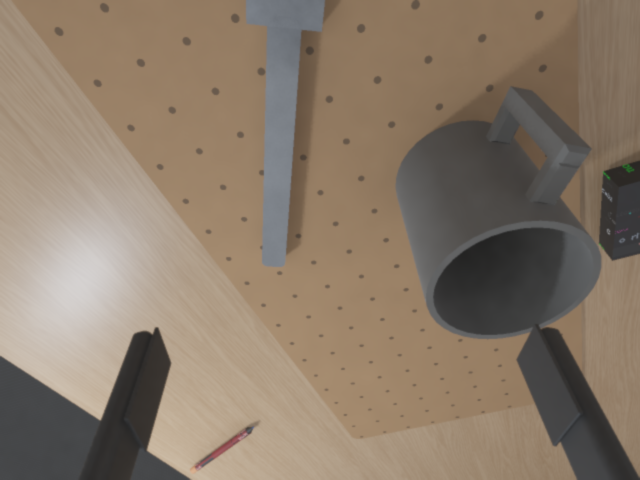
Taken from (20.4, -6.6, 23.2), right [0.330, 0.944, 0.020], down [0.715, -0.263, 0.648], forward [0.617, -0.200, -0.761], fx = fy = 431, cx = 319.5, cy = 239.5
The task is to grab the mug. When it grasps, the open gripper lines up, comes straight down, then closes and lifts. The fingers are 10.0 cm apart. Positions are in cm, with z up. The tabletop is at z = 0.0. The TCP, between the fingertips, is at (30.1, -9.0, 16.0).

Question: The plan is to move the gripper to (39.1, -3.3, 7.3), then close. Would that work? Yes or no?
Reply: Yes
